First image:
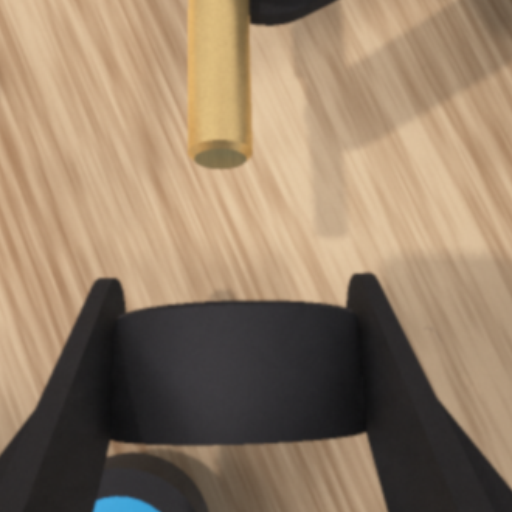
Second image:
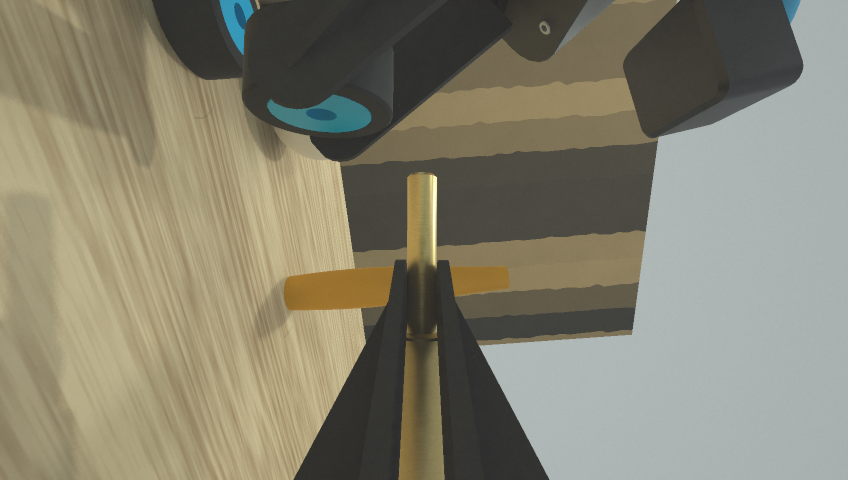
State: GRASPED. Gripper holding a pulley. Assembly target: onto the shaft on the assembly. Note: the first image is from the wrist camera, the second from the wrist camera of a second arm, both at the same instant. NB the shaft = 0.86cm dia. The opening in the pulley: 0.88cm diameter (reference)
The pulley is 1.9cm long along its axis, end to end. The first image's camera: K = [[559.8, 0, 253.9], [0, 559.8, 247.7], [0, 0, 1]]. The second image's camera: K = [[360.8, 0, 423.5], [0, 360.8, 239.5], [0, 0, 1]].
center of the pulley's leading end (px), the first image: (237, 318)
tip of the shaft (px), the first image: (220, 159)
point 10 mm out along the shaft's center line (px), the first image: (221, 233)
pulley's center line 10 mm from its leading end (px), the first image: (238, 377)
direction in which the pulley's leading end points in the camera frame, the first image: [-0.03, -0.97, 0.25]
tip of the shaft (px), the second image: (422, 175)
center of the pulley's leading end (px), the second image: (321, 114)
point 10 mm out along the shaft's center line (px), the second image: (422, 141)
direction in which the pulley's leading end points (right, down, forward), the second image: [-0.01, 1.00, -0.06]
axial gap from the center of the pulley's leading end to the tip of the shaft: 17.2 mm
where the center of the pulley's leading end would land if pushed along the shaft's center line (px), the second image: (320, 173)
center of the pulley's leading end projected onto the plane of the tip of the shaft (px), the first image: (235, 223)
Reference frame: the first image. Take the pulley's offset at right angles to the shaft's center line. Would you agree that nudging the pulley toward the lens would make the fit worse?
No
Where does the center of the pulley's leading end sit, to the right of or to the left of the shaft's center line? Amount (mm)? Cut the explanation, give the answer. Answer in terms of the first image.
2.1 mm right
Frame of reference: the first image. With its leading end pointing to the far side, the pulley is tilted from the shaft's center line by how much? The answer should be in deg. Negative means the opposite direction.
0
